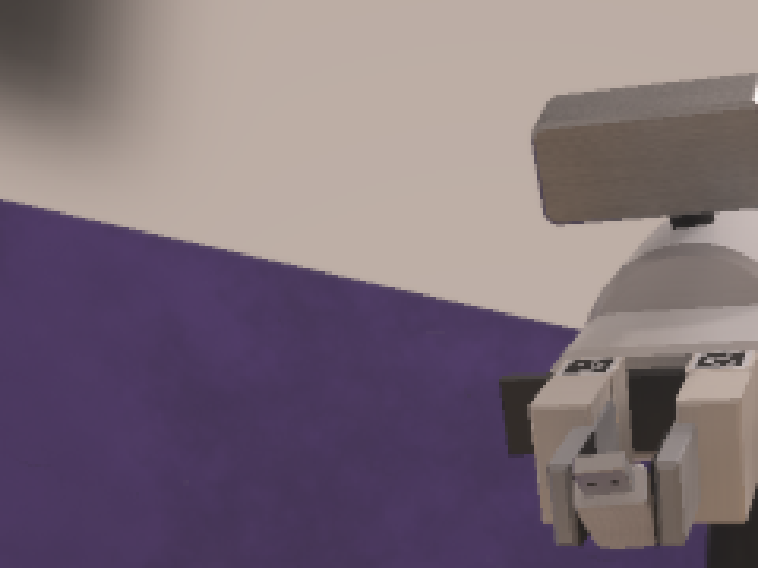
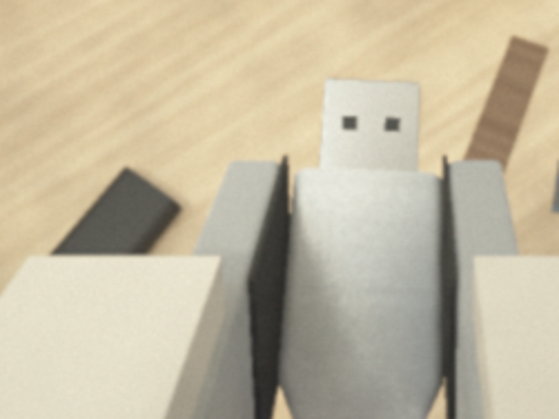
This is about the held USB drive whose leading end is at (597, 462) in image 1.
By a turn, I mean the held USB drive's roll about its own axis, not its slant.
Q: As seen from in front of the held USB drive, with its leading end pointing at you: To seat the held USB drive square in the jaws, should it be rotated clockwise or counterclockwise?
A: clockwise
